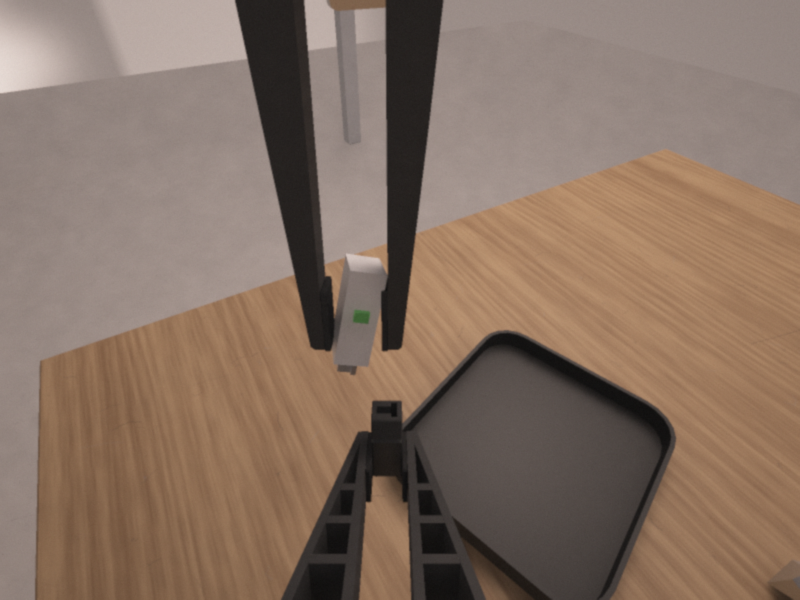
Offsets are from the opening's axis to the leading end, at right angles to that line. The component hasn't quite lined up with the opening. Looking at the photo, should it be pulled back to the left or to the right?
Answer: It should be pulled back to the right.

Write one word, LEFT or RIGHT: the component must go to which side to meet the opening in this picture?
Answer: RIGHT

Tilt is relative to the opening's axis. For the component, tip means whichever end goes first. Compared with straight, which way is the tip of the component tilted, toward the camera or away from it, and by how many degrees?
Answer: Toward the camera, 4°

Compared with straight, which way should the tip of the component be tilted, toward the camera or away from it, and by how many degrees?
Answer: Away from the camera, 4°

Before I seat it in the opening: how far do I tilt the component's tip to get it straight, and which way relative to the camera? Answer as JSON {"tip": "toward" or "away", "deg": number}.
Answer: {"tip": "away", "deg": 4}

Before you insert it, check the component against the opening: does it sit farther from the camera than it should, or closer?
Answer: Farther

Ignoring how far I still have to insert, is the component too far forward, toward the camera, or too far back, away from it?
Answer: It's too far back.

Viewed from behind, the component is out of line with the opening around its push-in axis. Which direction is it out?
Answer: Counterclockwise

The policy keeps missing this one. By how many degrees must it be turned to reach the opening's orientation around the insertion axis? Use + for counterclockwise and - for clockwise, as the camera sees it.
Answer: -10°

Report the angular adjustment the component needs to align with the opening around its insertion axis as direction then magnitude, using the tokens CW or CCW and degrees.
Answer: CW 10

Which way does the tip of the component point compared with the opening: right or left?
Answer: Left
